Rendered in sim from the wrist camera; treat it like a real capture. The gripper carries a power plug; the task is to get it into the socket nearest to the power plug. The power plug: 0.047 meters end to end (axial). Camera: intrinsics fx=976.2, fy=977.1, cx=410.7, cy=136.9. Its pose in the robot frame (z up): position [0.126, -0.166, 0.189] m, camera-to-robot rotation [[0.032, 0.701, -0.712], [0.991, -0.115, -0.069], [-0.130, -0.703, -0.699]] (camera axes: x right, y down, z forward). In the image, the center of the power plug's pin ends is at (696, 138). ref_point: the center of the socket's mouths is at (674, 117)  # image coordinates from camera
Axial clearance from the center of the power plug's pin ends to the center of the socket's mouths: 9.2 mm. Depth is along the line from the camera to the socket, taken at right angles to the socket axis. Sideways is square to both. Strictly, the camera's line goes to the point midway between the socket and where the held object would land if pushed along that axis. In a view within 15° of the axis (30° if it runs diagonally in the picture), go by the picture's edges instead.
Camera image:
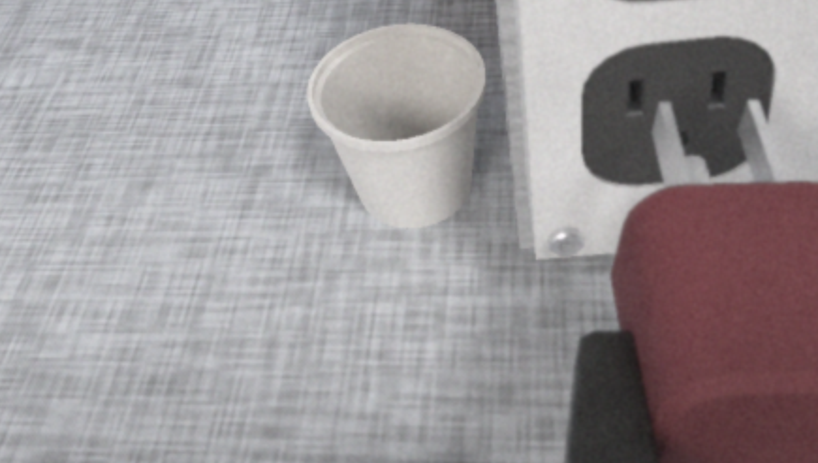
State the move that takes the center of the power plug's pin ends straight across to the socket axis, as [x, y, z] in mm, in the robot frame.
[0.0, -1.2, -4.4]

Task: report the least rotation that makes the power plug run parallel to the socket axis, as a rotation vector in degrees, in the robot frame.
[0, -4, 0]

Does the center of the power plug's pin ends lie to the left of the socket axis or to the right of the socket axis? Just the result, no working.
right

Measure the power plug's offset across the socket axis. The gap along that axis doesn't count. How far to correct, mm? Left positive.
2 mm

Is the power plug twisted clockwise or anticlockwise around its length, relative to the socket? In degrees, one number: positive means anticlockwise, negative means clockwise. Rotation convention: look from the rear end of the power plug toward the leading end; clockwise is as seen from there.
-7

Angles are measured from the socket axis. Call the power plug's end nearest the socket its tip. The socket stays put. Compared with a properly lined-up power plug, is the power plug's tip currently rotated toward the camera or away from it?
The tip is rotated 4° toward the camera.

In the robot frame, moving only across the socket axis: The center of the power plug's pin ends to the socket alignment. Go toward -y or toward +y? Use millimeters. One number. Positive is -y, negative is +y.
1

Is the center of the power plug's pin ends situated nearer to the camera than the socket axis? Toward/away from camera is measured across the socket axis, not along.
yes

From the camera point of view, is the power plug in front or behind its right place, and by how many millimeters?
In front, 4 mm

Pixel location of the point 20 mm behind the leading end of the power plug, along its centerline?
(728, 248)

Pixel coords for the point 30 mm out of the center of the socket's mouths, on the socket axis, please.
(717, 267)

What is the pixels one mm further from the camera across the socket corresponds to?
4.4

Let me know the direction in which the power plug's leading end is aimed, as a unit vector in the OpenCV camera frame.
[-0.02, -0.75, 0.66]

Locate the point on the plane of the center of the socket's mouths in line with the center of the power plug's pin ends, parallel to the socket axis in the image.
(684, 96)

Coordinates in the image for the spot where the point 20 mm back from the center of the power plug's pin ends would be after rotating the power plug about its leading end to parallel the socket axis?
(728, 242)
